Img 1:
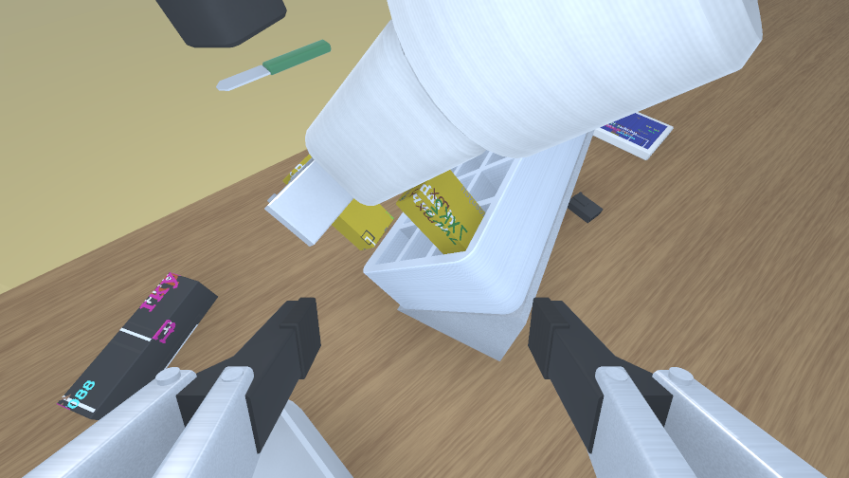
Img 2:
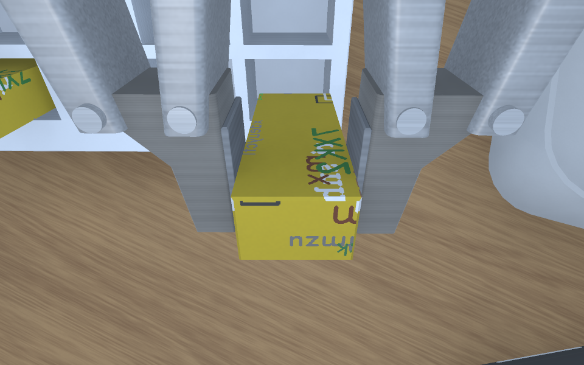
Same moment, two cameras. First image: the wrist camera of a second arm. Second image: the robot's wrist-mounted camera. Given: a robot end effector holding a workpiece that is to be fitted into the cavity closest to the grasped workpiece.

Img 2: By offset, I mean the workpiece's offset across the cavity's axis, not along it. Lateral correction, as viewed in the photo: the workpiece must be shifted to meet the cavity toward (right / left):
Left

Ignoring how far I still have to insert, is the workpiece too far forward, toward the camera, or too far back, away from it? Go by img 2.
It's too far back.
